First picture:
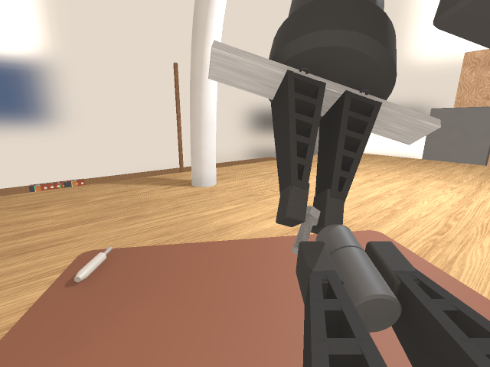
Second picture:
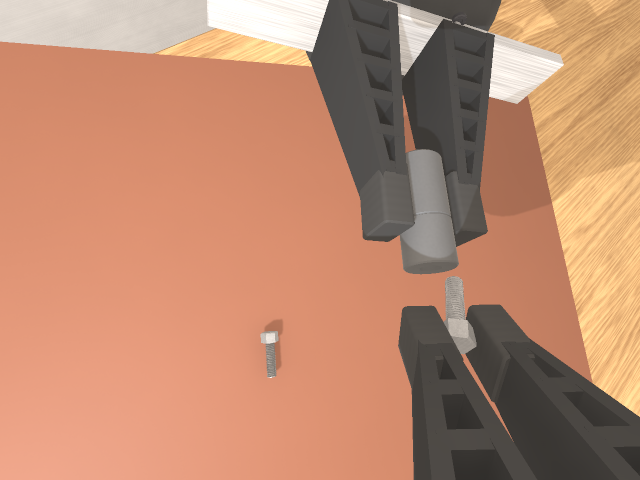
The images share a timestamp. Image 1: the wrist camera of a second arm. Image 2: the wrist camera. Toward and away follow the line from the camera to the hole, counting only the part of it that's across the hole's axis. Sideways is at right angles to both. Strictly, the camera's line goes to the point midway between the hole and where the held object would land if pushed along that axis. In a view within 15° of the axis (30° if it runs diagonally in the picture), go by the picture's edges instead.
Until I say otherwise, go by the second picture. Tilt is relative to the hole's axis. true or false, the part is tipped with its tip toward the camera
false
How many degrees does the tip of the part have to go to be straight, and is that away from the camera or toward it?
34°, toward the camera
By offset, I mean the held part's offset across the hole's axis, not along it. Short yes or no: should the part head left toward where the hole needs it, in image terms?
Yes
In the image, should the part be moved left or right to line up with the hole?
Left
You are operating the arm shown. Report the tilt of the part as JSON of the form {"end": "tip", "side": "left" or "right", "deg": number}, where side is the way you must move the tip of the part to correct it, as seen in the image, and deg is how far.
{"end": "tip", "side": "left", "deg": 5}
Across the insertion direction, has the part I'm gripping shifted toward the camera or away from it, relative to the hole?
It has shifted away from the camera.
